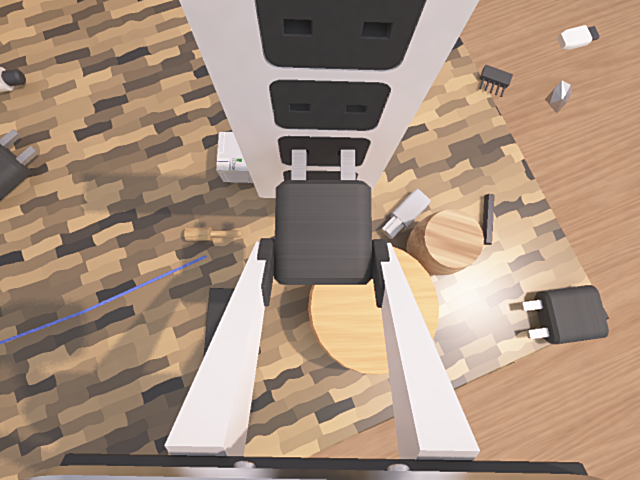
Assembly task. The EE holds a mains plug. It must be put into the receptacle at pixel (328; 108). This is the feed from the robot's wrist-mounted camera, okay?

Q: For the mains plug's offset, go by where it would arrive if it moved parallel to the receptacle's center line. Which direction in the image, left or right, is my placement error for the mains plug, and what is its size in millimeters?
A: Left, 1.8 mm
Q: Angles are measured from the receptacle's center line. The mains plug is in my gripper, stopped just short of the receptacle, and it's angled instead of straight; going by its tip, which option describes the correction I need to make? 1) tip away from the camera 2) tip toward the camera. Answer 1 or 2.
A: 1
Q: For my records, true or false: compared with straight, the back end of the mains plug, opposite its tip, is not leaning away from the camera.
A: False
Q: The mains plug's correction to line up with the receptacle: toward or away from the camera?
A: Toward
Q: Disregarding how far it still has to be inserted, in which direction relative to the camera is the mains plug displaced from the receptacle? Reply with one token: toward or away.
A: away
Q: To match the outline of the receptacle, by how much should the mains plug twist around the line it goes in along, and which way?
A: Clockwise, 3°.
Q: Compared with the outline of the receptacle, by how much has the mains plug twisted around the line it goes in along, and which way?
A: Anticlockwise, 3°.
